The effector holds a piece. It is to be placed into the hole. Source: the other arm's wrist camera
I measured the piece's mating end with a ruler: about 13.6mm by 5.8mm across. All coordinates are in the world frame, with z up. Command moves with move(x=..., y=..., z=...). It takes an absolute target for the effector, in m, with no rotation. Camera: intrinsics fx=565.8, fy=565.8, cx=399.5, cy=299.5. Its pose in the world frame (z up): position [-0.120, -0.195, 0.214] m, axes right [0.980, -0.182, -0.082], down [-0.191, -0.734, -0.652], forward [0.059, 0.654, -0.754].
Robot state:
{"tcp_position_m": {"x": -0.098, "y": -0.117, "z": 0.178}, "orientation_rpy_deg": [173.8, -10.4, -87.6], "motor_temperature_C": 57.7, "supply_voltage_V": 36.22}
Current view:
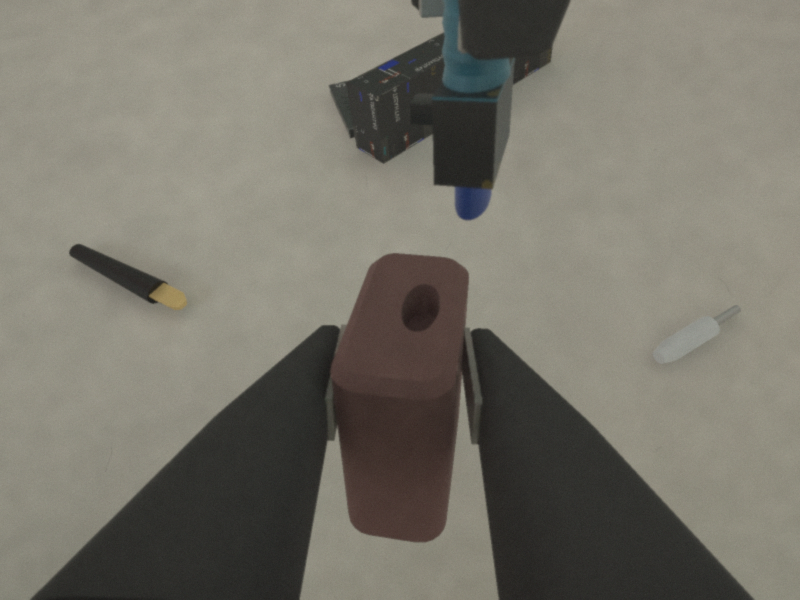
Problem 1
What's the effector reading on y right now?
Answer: -0.117 m
